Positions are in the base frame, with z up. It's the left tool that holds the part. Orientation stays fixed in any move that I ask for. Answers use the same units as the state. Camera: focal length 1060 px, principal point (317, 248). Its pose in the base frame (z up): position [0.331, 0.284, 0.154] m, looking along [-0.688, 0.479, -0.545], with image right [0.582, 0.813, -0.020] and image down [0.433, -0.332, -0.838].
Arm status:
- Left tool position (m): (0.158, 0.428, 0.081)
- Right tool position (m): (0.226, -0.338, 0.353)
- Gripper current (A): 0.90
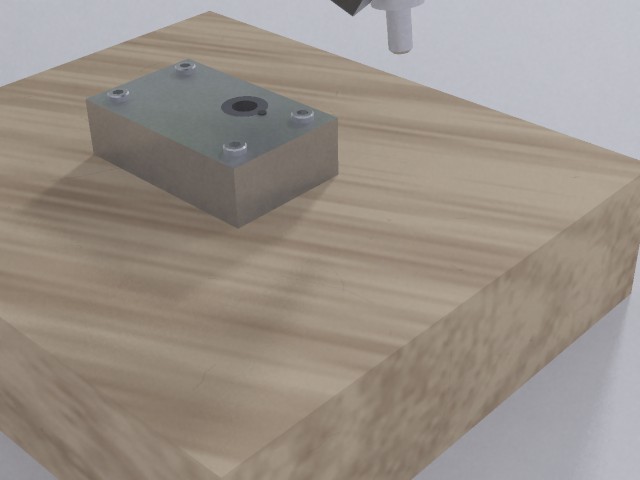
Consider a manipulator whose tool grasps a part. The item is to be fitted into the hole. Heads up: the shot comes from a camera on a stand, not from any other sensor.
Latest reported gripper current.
0.90 A

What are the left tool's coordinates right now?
(0.158, 0.428, 0.081)

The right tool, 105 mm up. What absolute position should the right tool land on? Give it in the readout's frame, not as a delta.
(0.226, -0.338, 0.458)
